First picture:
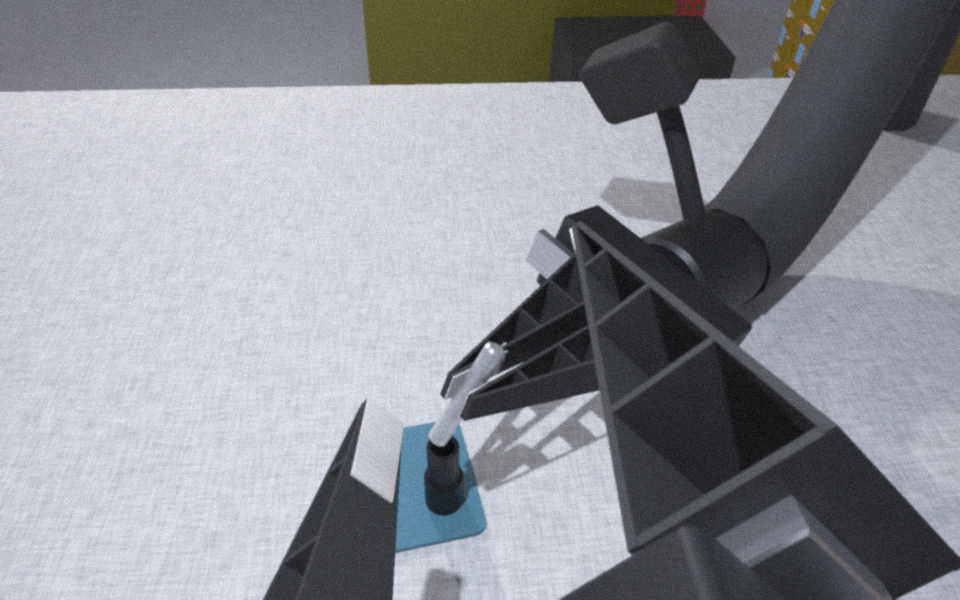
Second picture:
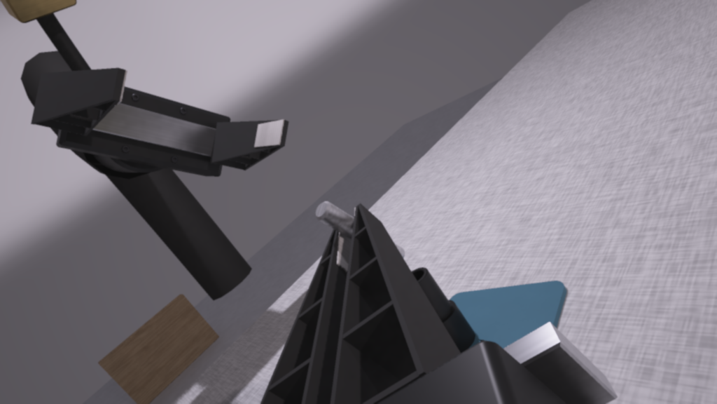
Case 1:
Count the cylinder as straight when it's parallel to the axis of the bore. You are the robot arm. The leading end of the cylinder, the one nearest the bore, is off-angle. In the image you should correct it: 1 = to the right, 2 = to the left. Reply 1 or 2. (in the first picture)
1

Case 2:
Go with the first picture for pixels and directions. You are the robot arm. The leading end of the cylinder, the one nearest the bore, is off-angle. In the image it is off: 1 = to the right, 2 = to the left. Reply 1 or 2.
2

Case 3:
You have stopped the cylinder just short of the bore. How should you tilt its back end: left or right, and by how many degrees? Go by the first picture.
Left, 28°

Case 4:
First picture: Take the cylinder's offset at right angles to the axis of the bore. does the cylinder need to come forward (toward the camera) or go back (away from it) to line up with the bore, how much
back, 5.0 mm

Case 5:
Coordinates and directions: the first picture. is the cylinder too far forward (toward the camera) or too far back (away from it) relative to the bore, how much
too far forward, 5.0 mm

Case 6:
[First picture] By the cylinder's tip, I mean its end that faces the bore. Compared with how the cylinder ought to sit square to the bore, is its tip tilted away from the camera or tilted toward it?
Toward it

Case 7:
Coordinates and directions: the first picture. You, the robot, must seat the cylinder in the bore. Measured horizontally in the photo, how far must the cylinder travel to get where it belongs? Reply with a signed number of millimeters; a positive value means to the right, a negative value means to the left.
+2.8 mm

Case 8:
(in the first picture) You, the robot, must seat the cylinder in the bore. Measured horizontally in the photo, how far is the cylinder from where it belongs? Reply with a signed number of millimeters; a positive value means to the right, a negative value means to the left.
-2.8 mm
